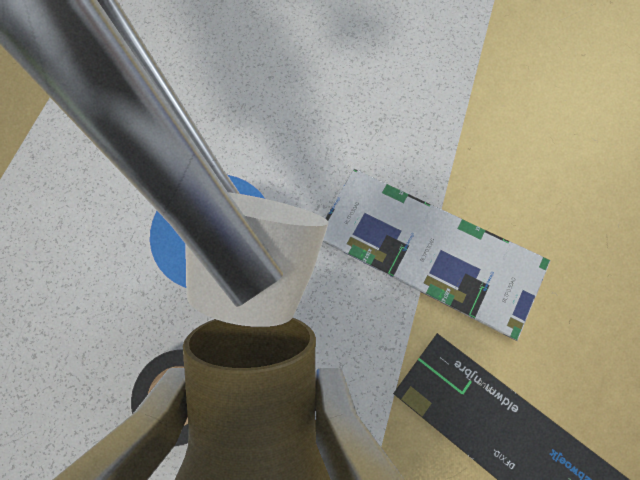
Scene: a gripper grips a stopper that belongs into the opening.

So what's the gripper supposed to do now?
Tilt the stopper's back end 13 degrees to the left, pivoting on its leading end. Shift the stopper 1.8 mm to the right and 4.4 mm further from the camera. Then slide it straight in.

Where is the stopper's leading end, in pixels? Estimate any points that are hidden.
(241, 302)

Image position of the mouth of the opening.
(250, 337)

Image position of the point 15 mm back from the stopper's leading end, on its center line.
(254, 239)

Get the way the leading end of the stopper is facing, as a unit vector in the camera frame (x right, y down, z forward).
[-0.22, 0.95, 0.20]

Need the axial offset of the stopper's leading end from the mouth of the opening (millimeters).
10.8

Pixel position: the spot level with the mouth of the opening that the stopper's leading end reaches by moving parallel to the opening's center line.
(243, 346)
